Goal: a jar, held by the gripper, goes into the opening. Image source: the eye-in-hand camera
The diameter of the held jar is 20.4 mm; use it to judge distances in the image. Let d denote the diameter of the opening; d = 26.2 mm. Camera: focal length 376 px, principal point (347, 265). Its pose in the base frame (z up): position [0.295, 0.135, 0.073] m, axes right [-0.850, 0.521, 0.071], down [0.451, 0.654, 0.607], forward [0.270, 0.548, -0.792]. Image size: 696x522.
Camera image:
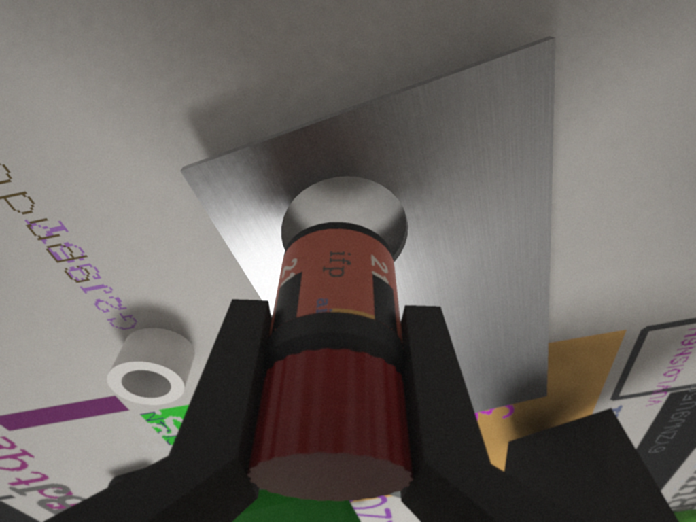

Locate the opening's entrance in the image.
(345, 235)

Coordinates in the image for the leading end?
(338, 257)

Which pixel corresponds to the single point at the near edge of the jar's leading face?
(334, 223)

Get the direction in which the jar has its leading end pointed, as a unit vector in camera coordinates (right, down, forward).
[0.01, -0.71, 0.70]

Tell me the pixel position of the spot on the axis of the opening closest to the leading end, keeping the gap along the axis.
(347, 258)

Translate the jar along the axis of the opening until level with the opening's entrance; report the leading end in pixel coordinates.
(336, 234)

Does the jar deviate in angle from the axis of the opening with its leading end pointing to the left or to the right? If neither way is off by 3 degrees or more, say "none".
right

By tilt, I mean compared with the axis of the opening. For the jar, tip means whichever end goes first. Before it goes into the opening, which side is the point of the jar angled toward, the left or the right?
It's angled toward the right.

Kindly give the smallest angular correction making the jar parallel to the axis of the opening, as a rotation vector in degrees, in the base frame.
[5, -8, 0]

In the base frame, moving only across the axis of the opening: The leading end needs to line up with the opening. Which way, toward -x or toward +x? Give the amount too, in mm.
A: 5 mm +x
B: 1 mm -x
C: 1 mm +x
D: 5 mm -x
B

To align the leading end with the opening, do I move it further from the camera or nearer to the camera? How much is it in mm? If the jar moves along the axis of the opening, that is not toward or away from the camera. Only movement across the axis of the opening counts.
0 mm

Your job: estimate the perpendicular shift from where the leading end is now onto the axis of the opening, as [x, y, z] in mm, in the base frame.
[-1.3, 1.2, 0.0]

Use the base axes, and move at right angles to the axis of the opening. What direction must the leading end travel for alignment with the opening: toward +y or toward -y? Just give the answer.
+y

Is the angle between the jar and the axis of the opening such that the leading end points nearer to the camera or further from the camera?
nearer

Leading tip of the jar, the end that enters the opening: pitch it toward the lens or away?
Away
